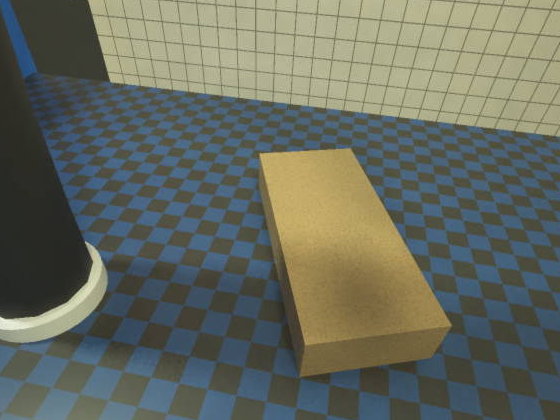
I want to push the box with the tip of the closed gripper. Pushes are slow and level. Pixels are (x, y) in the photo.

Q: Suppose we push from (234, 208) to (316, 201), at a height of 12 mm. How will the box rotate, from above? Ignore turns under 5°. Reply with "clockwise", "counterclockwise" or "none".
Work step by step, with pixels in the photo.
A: In the photo, it goes mostly right.
The center of mass is at (330, 238). Projected to the push's height, it's at (329, 245).
The push's line passes above the center of mass.
Pushing right, above the center of mass, turns it clockwise.
Answer: clockwise
